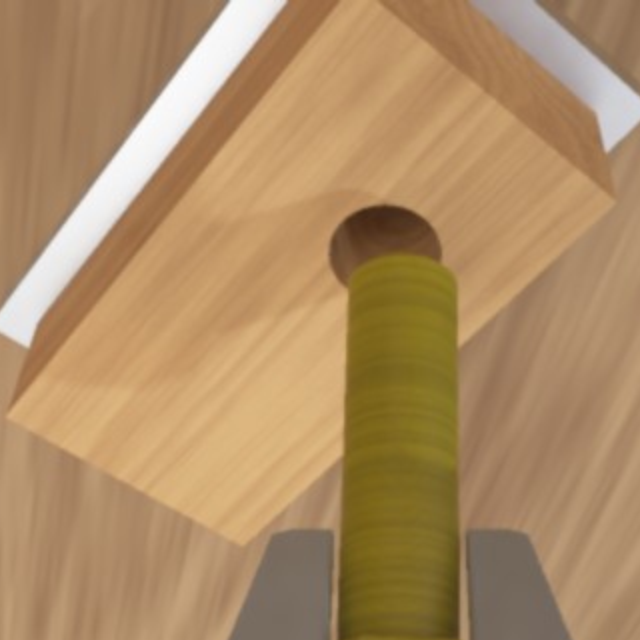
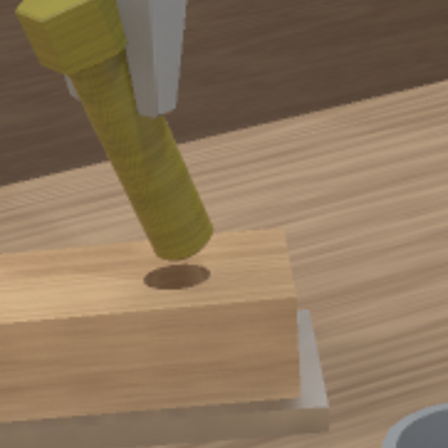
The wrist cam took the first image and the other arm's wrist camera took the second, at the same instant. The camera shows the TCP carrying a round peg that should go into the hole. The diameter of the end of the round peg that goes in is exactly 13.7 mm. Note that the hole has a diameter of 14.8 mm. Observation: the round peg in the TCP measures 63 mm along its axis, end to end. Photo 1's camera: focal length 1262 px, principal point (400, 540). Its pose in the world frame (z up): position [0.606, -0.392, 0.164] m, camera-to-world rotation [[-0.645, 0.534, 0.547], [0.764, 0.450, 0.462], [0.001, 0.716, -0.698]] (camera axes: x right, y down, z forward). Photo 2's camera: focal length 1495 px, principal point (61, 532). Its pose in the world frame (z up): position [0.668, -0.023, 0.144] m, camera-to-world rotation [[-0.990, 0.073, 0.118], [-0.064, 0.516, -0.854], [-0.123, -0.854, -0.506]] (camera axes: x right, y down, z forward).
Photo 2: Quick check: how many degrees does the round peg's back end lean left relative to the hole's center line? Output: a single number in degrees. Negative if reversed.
17

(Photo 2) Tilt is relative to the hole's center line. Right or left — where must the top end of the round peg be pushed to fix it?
It must be pushed to the right.

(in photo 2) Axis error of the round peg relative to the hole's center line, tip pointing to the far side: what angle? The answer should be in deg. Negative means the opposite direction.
13

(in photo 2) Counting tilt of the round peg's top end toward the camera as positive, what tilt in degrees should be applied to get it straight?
-13°

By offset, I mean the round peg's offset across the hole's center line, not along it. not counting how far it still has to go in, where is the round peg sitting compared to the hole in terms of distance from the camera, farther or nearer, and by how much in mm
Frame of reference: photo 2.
nearer, 0.9 mm

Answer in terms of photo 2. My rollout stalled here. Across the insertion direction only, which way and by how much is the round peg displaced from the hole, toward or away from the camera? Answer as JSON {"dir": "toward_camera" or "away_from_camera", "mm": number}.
{"dir": "toward_camera", "mm": 0.9}

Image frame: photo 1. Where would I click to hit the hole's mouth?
(385, 254)

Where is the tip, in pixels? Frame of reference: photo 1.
(402, 278)

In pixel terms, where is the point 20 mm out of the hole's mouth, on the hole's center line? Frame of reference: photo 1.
(383, 348)

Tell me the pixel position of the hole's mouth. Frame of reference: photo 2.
(176, 276)

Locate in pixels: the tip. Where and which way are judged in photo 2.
(185, 243)

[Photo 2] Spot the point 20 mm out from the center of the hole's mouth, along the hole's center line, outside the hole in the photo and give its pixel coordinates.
(168, 188)

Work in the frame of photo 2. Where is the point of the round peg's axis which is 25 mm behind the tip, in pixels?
(141, 149)

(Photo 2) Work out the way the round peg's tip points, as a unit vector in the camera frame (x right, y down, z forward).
[0.42, 0.65, 0.63]

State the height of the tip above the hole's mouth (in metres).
0.0076

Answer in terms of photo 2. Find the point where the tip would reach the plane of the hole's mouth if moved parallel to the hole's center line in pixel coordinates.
(188, 277)

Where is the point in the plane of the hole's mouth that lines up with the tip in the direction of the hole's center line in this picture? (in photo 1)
(402, 245)
